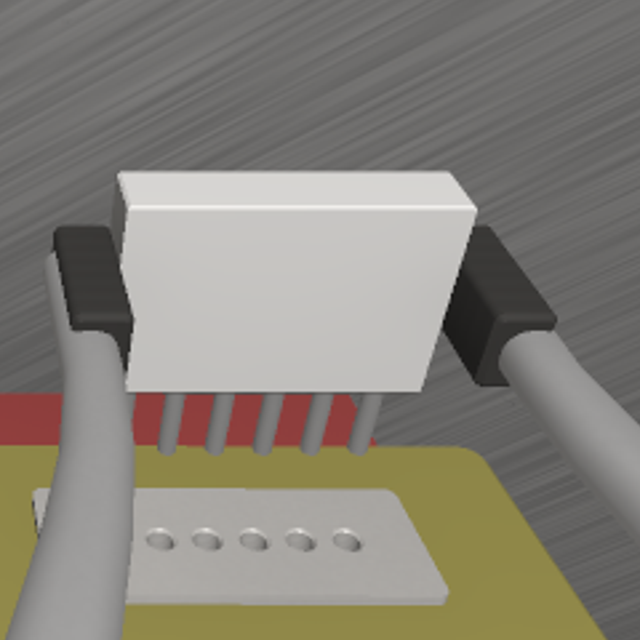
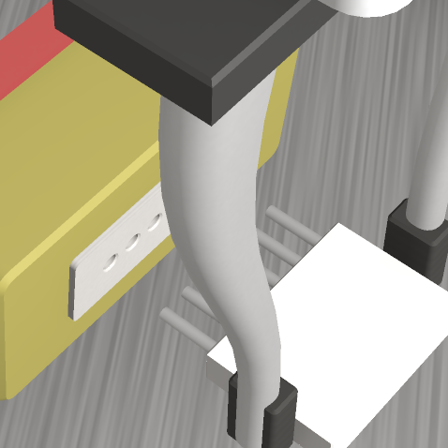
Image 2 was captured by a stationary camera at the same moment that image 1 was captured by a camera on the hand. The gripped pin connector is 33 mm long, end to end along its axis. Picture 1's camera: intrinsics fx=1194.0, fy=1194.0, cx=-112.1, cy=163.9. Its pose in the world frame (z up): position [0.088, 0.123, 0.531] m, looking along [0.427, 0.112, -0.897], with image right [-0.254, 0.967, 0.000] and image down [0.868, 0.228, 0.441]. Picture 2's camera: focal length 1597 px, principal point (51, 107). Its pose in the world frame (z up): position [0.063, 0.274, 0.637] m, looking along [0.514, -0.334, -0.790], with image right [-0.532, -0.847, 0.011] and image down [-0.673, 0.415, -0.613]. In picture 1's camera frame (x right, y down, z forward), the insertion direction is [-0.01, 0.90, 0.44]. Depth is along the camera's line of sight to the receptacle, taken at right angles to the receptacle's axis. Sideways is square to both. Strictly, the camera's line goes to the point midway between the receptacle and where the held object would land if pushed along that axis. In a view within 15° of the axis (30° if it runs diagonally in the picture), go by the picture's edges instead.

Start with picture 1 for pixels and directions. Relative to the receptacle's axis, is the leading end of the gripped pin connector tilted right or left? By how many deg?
Left, 2°

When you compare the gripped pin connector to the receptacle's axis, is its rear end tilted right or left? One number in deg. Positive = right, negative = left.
2

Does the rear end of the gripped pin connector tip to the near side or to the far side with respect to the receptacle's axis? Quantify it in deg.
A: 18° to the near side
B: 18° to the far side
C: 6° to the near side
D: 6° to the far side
C

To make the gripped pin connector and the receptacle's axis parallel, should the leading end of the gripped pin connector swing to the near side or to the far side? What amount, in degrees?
Near side, 6°

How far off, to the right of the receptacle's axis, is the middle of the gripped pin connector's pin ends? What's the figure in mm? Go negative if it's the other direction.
-1

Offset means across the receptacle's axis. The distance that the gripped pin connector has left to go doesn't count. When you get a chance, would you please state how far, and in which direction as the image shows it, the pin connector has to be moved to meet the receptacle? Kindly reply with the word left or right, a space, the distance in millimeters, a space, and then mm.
right 1 mm

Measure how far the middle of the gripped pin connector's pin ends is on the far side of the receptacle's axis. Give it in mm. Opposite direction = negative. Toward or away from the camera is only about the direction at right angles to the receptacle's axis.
2

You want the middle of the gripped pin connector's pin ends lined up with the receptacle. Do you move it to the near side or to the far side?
Near side

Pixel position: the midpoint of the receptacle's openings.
(230, 539)

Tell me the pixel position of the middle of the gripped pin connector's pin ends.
(237, 448)

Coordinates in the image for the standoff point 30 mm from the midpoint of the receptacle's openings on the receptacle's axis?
(271, 306)

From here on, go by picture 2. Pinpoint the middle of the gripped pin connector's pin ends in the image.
(217, 260)

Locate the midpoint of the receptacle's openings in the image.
(165, 212)

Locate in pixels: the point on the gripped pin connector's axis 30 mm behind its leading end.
(379, 370)

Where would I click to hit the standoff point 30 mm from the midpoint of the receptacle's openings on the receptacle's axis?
(320, 330)

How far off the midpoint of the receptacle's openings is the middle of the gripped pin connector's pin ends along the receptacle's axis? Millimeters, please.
11 mm

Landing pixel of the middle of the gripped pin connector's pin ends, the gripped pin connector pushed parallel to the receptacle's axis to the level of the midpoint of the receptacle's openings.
(165, 220)

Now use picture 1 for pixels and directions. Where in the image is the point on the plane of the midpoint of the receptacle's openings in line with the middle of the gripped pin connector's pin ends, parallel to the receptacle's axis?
(224, 524)
